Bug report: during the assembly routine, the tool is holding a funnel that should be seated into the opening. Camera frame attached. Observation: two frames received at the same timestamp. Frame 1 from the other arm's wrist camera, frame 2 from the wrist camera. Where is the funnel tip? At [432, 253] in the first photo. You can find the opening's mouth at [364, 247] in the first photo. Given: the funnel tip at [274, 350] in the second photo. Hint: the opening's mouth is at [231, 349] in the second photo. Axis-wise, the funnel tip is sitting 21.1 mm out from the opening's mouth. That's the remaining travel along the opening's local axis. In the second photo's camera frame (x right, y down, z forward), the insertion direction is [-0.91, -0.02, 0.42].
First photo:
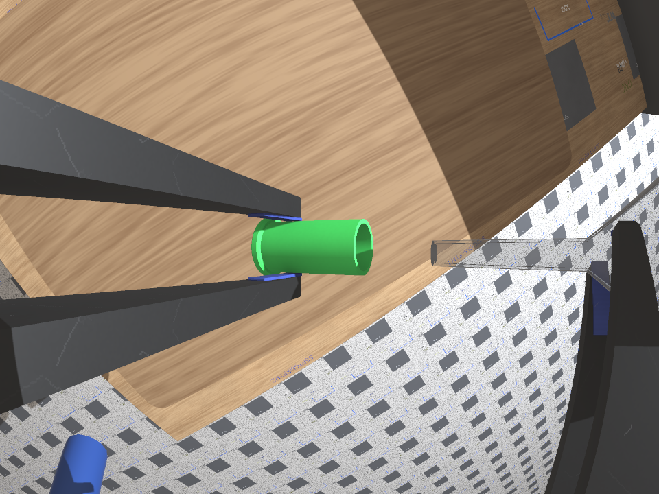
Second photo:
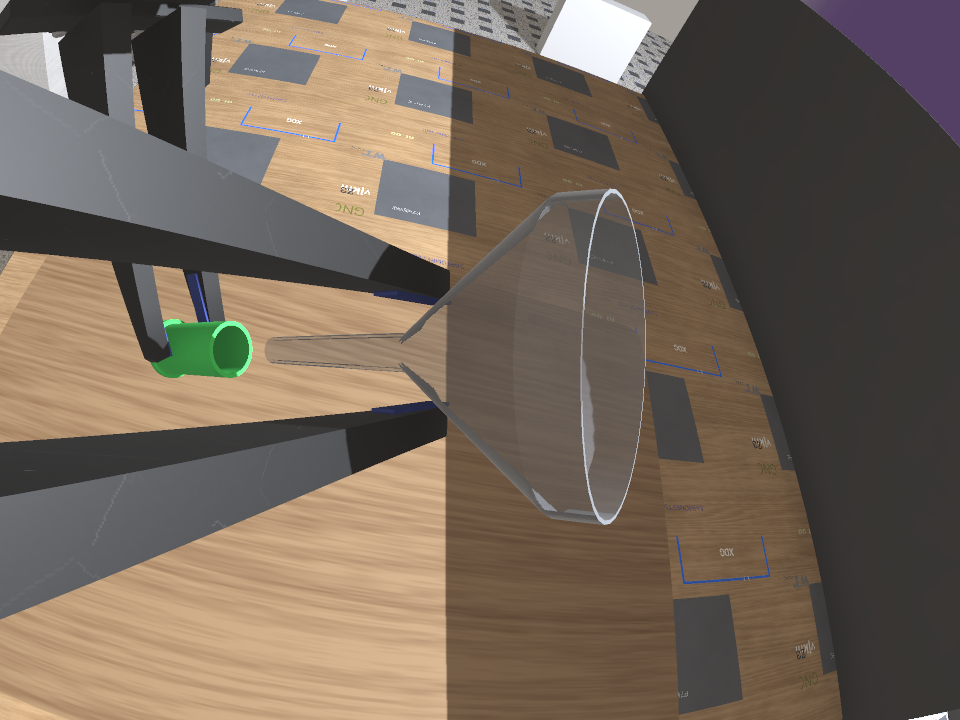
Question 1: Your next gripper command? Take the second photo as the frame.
It's lined up and straight, so push it straight in.
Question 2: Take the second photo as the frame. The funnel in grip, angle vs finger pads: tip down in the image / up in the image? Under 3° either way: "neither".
neither
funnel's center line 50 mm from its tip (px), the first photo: [605, 255]
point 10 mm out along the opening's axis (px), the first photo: [396, 247]
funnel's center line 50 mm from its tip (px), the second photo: [429, 353]
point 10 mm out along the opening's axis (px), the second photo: [252, 349]
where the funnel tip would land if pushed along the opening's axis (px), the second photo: [227, 349]
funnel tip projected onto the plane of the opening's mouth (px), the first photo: [363, 252]
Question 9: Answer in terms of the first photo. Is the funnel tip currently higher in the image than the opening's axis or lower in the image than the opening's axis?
lower
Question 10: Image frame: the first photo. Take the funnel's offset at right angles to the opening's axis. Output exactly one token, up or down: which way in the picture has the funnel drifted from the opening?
down
